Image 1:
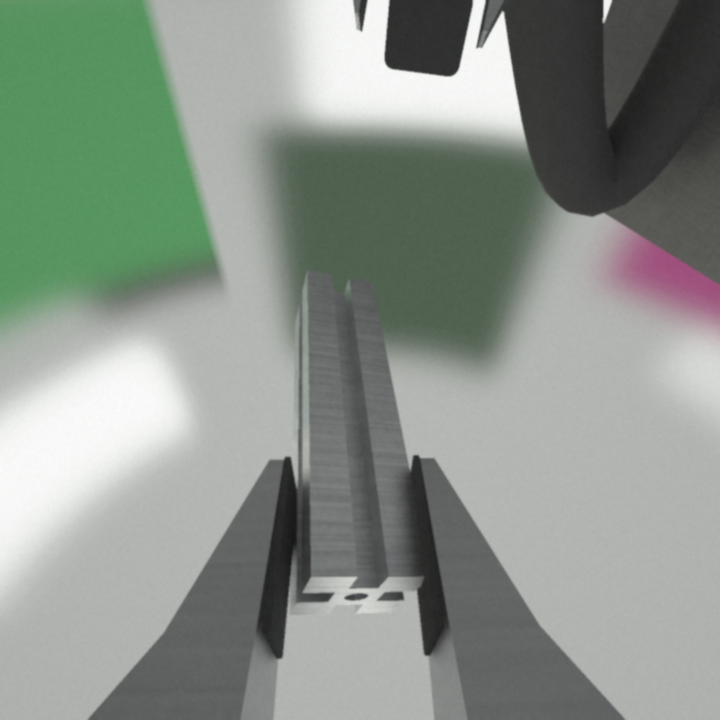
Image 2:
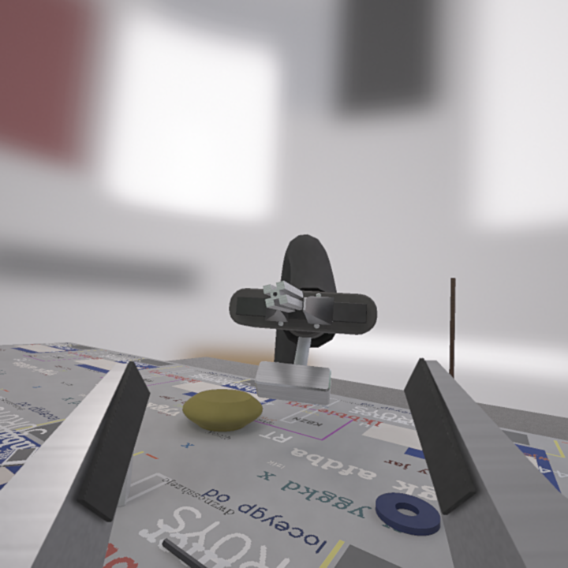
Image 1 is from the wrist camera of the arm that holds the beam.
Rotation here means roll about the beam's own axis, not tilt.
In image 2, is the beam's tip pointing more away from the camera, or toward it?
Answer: Toward
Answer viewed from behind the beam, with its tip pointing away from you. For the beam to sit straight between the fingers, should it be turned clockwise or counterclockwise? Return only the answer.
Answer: Counterclockwise
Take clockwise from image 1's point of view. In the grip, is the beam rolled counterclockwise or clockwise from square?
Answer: Clockwise
